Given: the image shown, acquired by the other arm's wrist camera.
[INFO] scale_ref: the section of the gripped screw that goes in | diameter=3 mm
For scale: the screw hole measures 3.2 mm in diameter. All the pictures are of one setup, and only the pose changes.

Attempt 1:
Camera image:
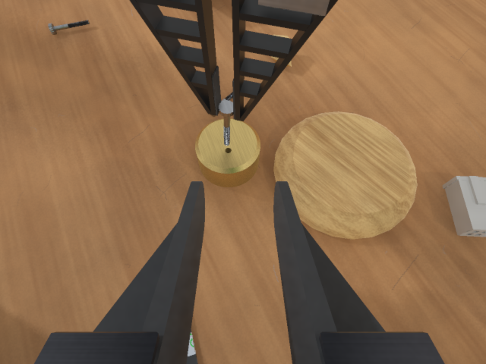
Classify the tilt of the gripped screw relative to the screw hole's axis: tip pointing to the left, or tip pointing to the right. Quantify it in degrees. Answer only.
2° left
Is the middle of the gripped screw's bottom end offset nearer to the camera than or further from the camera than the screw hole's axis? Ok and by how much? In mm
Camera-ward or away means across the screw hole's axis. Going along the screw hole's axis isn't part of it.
1.3 mm further
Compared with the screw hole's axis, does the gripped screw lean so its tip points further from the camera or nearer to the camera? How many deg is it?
1° nearer
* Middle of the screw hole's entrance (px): (228, 150)
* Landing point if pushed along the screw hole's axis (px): (227, 148)
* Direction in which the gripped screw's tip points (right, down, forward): [-0.04, 0.45, 0.89]

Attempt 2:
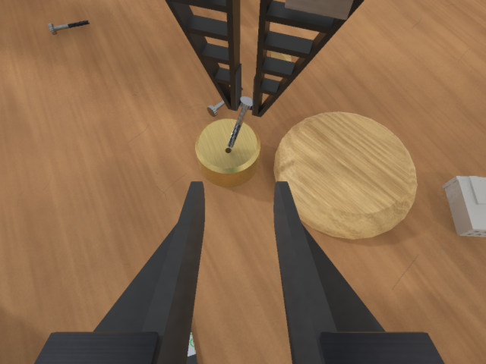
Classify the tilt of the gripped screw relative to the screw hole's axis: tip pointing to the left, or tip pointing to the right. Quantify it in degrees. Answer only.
19° left
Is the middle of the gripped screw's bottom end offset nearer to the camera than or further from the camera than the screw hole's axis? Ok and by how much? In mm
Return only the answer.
0.9 mm further
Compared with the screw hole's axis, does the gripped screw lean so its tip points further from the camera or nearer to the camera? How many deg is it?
17° nearer
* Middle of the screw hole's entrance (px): (228, 150)
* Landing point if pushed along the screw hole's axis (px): (230, 148)
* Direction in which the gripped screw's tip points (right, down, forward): [-0.31, 0.66, 0.68]

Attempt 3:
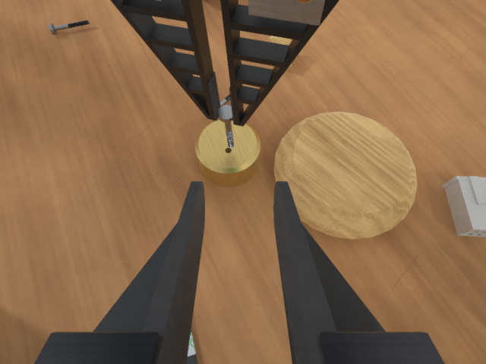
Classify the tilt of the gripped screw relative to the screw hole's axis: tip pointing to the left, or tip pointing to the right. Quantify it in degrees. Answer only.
3° right
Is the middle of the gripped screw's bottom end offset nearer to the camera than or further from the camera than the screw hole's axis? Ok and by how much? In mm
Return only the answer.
0.8 mm nearer
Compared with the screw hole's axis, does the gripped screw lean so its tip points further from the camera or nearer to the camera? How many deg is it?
2° further
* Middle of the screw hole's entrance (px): (228, 150)
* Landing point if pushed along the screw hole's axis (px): (231, 151)
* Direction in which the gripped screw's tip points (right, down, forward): [0.05, 0.40, 0.92]

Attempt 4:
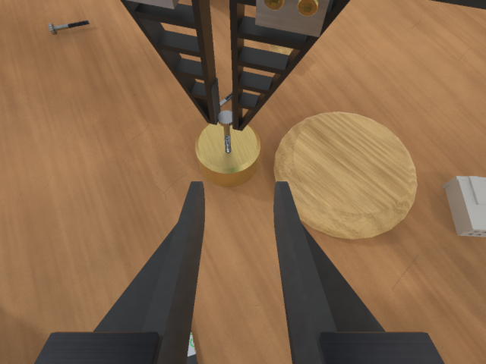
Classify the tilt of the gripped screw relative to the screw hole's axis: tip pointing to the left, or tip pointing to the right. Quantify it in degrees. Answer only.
0°
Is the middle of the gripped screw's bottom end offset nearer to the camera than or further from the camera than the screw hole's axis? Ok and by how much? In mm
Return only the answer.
0.0 mm
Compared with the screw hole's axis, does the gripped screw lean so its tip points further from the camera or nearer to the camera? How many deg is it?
0°
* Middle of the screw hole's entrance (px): (228, 150)
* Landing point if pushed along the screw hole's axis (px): (228, 150)
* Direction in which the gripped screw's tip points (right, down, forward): [0.00, 0.44, 0.90]

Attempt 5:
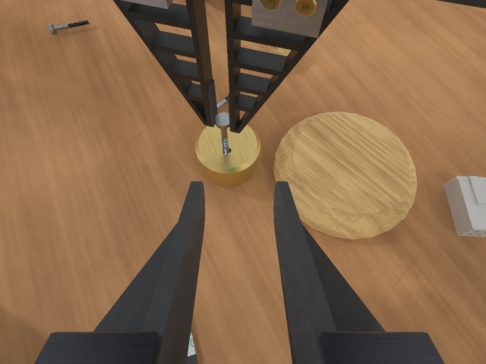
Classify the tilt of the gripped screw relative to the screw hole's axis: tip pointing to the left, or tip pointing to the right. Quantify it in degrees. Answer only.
0°
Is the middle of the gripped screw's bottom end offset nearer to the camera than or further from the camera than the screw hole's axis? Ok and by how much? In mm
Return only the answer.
2.3 mm nearer
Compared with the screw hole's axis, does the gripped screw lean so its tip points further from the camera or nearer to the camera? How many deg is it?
0°
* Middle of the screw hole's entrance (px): (228, 150)
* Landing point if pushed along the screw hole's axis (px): (226, 154)
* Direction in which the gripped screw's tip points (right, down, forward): [0.00, 0.44, 0.90]
